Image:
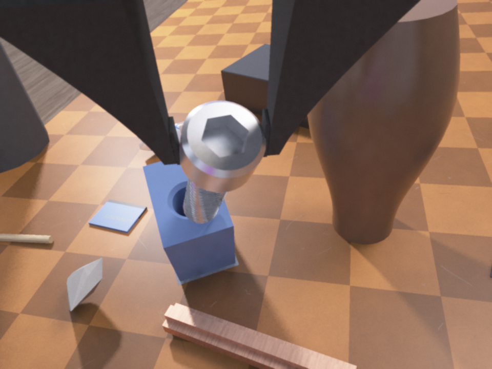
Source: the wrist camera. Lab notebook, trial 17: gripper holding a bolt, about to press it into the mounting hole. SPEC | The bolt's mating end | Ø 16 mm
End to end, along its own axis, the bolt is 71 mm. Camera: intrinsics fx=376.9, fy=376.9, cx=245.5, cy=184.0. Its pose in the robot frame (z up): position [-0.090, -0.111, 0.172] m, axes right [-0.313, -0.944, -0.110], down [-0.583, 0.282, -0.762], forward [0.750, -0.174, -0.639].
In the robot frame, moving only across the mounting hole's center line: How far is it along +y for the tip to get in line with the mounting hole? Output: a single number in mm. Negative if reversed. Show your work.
Move right ≈ -4.1 mm, along [-0.06, -1.00, -0.02]
Move to the far side ≈ 6.6 mm, along [0.93, -0.07, 0.36]
y: -4.1 × -1.0 + 6.6 × -0.07 = 3.6 mm
Answer: 3.6
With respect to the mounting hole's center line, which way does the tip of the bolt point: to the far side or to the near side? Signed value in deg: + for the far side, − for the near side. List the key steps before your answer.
Tip at [200, 207]
50 mm back along its center line: [215, 164]
If it were straight, that would be at [186, 142]
The difference has a component of 25.2 px to the near side
At about 2.43 px/mm, that's 25.2 / 2.43 = 10.4 mm
Its tail end leans asin(10.4 / 50) = 12° that way, so its tip points to the far side
Answer: 12
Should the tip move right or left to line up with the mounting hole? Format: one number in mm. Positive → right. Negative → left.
-4.1
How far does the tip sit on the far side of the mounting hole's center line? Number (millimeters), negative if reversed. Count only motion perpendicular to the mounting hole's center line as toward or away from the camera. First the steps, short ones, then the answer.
Tip at [200, 207], mounting hole at [189, 199]
Gap along the axis ≈ 2.0 mm
Pushed straight in, it lands at [200, 209]
Its miss has a component of 12.5 px to the near side
Scale that way ≈ 1.9 px/mm
Offset = 12.5 / 1.9 = 6.6 mm
Answer: -6.6
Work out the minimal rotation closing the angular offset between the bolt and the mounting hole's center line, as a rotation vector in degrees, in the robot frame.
[-7, 13, -3]
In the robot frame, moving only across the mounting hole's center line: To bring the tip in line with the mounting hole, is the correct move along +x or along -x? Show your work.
Move right ≈ -4.1 mm, along [-0.06, -1.00, -0.02]
Move to the far side ≈ 6.6 mm, along [0.93, -0.07, 0.36]
x: -4.1 × -0.06 + 6.6 × 0.93 = 6.4 mm
Answer: +x
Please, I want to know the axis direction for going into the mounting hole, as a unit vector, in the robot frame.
[0.36, 0.00, -0.93]
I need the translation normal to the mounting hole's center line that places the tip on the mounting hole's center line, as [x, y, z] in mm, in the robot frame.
[6.4, 3.7, 2.5]
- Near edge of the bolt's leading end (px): [203, 222]
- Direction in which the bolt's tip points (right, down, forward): [-0.21, 0.34, 0.92]
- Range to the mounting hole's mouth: 17.9 cm
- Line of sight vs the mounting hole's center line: 29°
